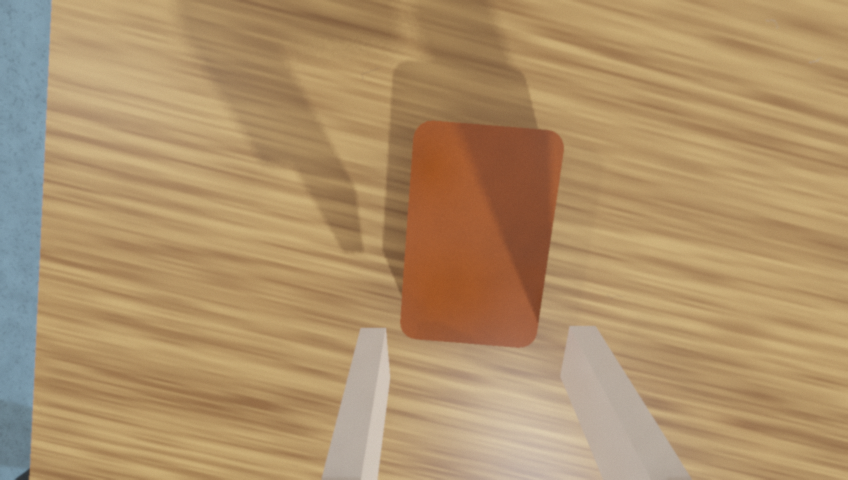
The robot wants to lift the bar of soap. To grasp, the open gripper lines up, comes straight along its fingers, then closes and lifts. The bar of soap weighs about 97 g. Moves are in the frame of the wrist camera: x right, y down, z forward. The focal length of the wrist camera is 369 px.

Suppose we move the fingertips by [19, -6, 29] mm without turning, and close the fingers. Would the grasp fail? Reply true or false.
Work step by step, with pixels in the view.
Open fingertips: [437, 318] and [582, 317]
Their height above the table: 11 mm
Way in: a finger hits the bar of soap at [436, 341].
Answer: true

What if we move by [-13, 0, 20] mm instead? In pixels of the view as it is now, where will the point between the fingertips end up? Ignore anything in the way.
[437, 336]
